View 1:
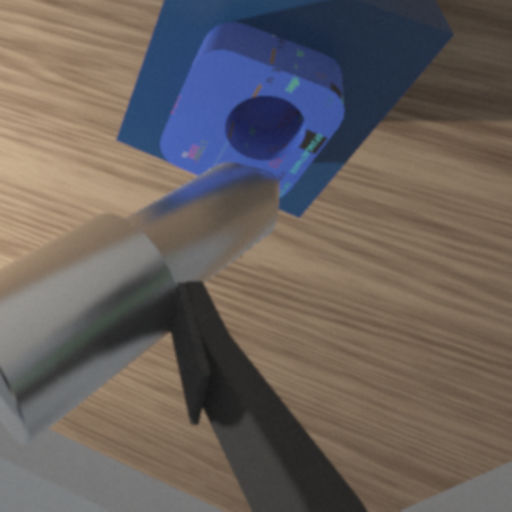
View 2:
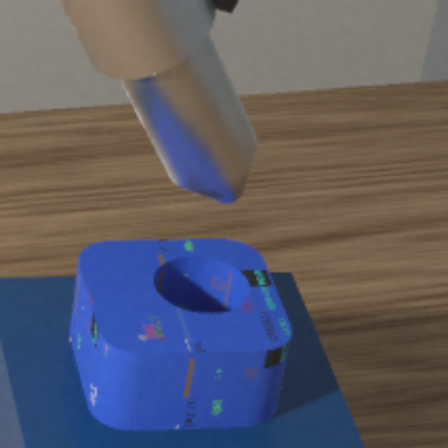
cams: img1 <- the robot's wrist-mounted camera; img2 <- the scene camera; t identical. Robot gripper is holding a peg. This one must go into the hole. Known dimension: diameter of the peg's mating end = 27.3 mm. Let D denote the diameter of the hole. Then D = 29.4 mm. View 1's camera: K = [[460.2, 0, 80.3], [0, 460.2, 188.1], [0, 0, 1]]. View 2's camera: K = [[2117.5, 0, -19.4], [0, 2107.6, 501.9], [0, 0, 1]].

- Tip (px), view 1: [268, 181]
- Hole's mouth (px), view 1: [263, 129]
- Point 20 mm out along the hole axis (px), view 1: [259, 158]
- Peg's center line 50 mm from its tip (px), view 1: [166, 249]
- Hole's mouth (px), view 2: [201, 284]
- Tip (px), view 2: [230, 192]
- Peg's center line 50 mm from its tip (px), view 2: [170, 69]
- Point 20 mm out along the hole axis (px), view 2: [211, 229]
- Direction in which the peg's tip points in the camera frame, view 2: [0.41, 0.57, 0.71]
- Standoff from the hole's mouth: 32.1 mm
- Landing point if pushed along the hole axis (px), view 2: [215, 283]
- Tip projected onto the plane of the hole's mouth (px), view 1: [275, 132]
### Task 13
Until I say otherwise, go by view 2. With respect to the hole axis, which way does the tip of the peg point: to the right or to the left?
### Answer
Right
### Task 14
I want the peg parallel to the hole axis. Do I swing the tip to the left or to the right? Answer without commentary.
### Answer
Left
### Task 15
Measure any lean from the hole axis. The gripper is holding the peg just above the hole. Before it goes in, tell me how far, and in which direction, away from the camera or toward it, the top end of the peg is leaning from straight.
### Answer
15.3 degrees, toward the camera
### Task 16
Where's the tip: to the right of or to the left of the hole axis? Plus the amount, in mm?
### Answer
Right, 3.8 mm
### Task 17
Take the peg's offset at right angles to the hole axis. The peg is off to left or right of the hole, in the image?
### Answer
Right
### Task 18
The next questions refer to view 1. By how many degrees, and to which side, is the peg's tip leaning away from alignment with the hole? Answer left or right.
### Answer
29.4 degrees, right
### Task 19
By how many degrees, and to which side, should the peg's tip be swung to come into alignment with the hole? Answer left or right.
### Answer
29.4 degrees, left
